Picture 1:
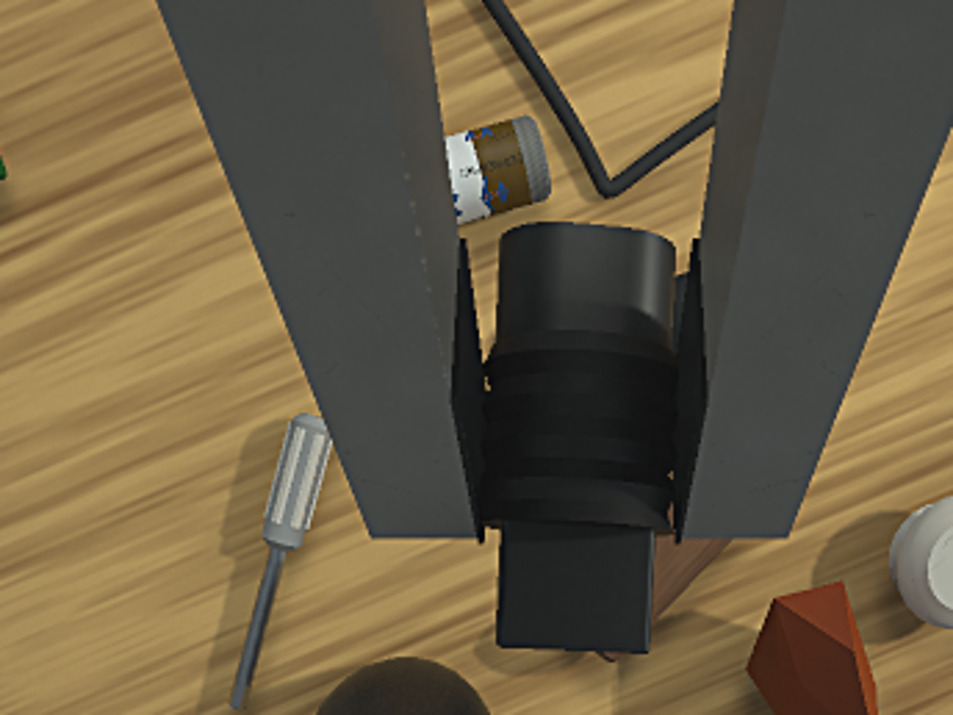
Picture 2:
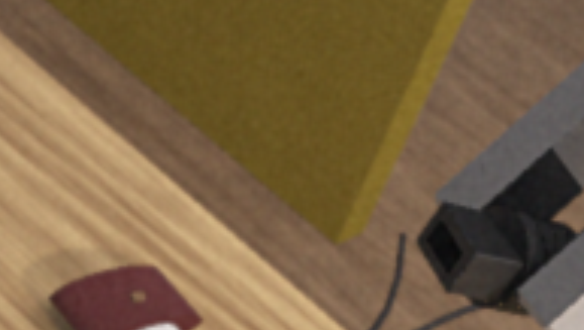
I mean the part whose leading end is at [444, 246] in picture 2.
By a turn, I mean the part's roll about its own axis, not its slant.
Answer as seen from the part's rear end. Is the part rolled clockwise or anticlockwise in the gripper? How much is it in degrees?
anticlockwise, 6°
